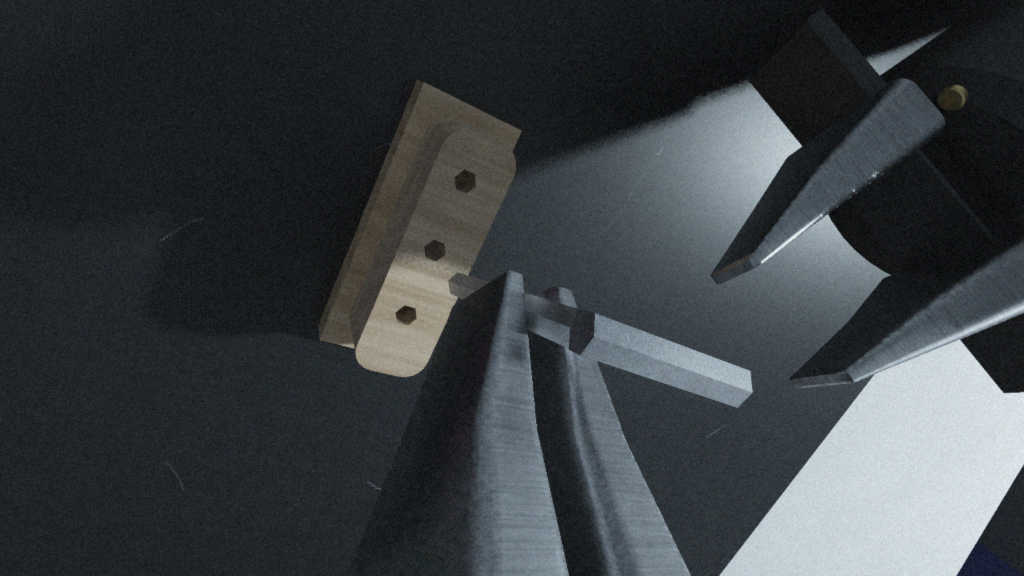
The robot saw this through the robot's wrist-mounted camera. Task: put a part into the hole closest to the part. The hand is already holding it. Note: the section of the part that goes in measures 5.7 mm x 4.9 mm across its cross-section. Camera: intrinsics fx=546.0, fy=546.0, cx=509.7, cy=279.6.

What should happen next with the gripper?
Tilt the part's tail end 2 degrees left and 17 degrees toward the bottom of the picture, pivoting on its tip. Move the part 0.5 mm left. Then push it straight in.
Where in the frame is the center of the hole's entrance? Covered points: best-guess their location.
[434, 250]
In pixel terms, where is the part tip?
[459, 284]
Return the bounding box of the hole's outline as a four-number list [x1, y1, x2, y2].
[424, 240, 445, 261]
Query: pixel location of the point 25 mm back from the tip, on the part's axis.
[497, 299]
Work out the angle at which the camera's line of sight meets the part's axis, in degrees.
17
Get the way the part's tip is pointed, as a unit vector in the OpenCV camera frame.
[-0.36, -0.09, 0.93]
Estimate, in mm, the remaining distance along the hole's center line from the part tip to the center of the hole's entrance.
22.5 mm
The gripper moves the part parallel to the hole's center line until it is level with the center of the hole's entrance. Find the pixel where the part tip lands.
[436, 249]
